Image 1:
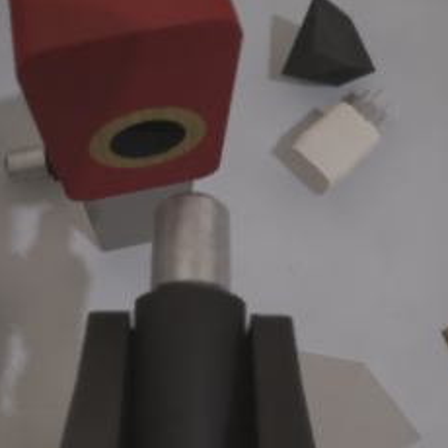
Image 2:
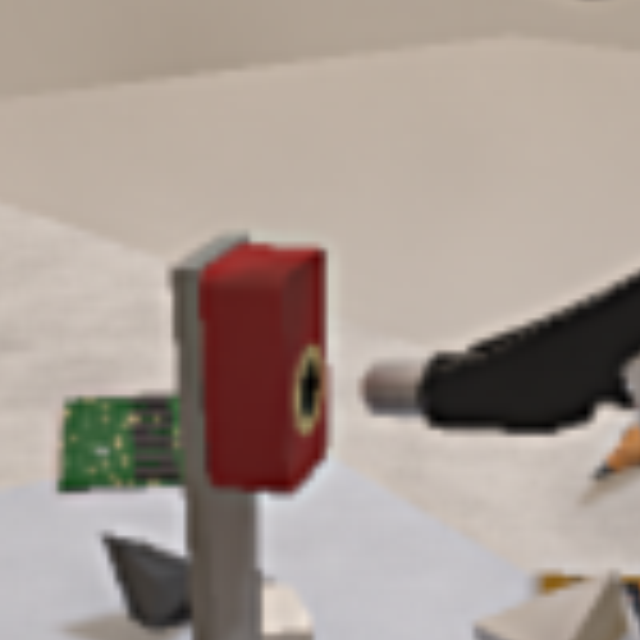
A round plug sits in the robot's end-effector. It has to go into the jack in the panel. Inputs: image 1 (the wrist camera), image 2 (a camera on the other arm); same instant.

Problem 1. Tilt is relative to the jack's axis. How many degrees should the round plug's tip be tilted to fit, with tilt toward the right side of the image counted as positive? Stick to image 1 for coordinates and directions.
-13°

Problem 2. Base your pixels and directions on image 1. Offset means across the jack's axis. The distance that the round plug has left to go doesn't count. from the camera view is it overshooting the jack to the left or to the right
to the right

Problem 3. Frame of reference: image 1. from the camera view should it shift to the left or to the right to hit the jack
to the left

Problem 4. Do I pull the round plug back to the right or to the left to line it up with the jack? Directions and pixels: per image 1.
left

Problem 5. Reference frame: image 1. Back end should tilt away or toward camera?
away
